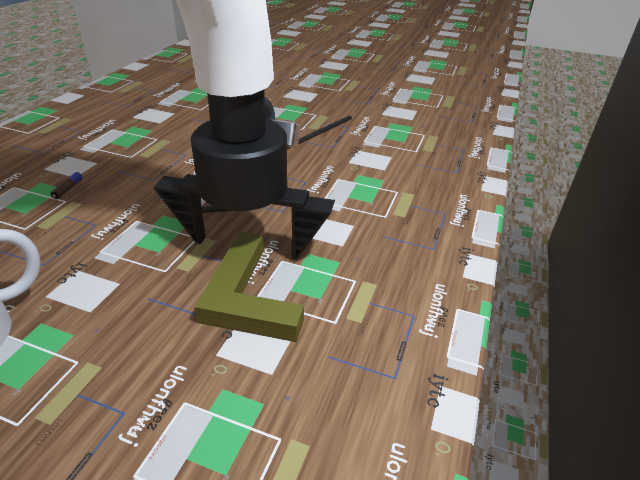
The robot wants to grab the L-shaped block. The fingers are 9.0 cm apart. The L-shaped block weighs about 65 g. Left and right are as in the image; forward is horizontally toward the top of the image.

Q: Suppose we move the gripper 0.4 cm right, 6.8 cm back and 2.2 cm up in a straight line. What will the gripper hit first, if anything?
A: Nothing
